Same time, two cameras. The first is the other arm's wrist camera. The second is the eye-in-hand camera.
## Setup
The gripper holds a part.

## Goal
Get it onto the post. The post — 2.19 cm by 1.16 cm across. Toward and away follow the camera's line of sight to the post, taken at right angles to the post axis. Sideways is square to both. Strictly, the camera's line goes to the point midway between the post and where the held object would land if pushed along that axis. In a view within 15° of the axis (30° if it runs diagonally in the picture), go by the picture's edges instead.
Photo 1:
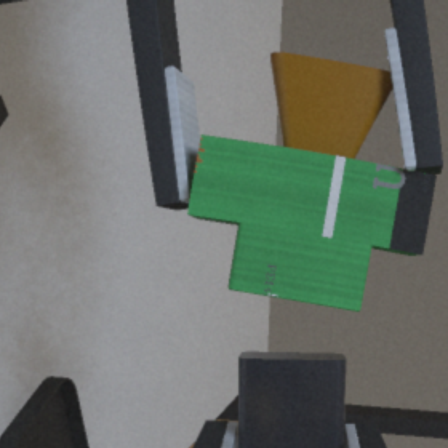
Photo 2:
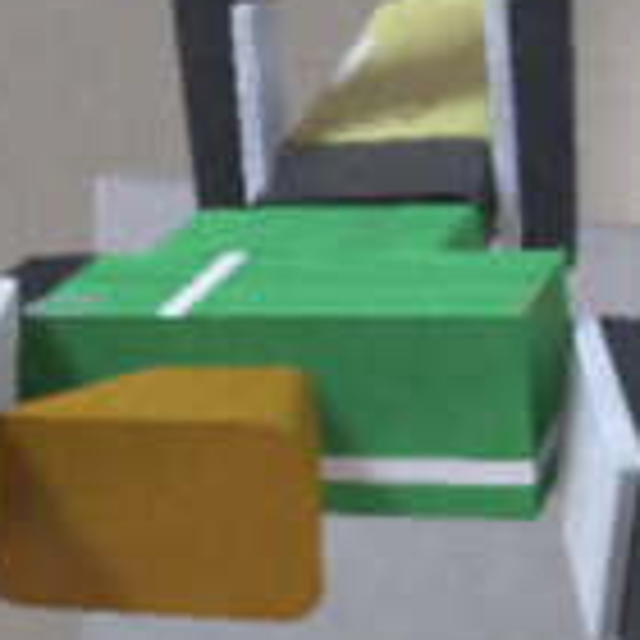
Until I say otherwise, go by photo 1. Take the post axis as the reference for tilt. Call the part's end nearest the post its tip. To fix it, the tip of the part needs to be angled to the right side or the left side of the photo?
It needs to be angled to the right side.
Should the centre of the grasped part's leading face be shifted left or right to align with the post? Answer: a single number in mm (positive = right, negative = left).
0.0
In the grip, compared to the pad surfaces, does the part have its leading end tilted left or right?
left
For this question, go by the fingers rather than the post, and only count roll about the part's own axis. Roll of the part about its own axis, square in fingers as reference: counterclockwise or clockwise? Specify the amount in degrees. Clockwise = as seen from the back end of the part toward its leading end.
10° counterclockwise
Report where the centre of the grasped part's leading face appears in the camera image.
[293, 298]
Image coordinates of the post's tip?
[292, 355]
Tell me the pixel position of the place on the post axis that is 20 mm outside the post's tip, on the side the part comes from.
[294, 259]
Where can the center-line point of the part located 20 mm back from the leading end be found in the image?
[310, 203]
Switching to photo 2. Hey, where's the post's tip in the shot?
[360, 255]
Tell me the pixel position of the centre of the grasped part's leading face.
[342, 294]
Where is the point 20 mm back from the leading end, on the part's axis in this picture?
[270, 372]
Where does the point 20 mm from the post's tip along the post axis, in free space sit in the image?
[328, 324]
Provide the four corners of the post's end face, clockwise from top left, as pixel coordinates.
[241, 202], [471, 190], [480, 309], [253, 318]
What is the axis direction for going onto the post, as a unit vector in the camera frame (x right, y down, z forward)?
[0.18, -0.31, 0.94]
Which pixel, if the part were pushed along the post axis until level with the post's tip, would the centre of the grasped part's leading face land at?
[360, 255]
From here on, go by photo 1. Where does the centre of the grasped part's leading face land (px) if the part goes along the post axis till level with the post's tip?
[292, 355]
